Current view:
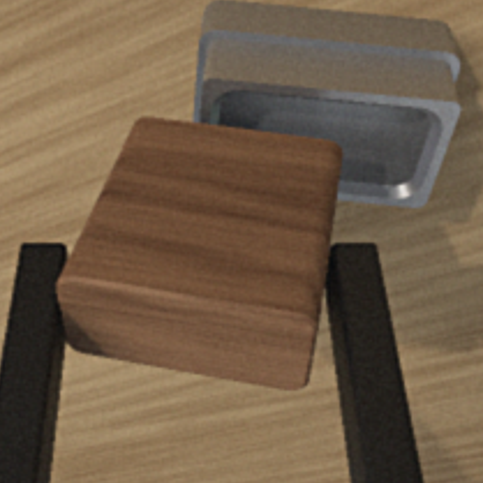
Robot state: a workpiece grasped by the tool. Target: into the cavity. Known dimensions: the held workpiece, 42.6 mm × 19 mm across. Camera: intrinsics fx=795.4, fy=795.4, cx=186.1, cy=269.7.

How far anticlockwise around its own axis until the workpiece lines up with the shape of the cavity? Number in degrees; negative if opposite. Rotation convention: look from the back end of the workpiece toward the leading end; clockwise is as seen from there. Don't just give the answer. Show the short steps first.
Across its leading end, its midline runs from x=138, y=151 to x=335, y=178
Matched to the cavity, that would run from x=138, y=147 to x=334, y=183
So it's rolled about 3° anticlockwise
=> -3
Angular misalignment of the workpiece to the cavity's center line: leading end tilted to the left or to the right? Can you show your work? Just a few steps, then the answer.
Leading end at x=235, y=165
30 mm back along its center line: x=205, y=262
If it were straight, that would be at x=226, y=270
The difference has a component of 21.2 px to the left
At about 5.54 px/mm, that's 21.2 / 5.54 = 3.8 mm
Its back end leans asin(3.8 / 30) = 7° that way, so its leading end points to the right
=> right
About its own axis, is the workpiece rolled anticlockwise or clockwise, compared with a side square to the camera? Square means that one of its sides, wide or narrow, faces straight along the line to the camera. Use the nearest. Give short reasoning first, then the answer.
Across its leading end, its midline runs from x=138, y=151 to x=335, y=178
Square to the camera, that would run from x=139, y=136 to x=331, y=193
So it's rolled about 11° anticlockwise
=> anticlockwise
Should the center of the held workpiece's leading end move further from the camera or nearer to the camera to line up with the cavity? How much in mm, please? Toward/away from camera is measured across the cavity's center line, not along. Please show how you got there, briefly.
Leading end at x=235, y=165, cavity at x=320, y=146
Gap along the axis ≈ 8.2 mm
Pushed straight in, it lands at x=236, y=140
Its miss has a component of 6.2 px nearer to the camera
Scale that way ≈ 3.78 px/mm
Offset = 6.2 / 3.78 = 1.6 mm
=> further, 1.6 mm
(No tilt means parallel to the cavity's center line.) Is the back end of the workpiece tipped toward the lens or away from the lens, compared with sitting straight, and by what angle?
Toward the lens, 3°
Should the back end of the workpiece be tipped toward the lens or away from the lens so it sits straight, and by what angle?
Away from the lens, 3°
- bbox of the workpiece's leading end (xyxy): [136, 115, 341, 212]
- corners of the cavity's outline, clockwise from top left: x=221, y=96, x=437, y=117, x=411, y=193, x=213, y=173
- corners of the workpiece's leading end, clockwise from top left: x=136, y=115, x=341, y=142, x=329, y=212, x=139, y=185
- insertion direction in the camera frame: [0.09, -0.72, 0.69]
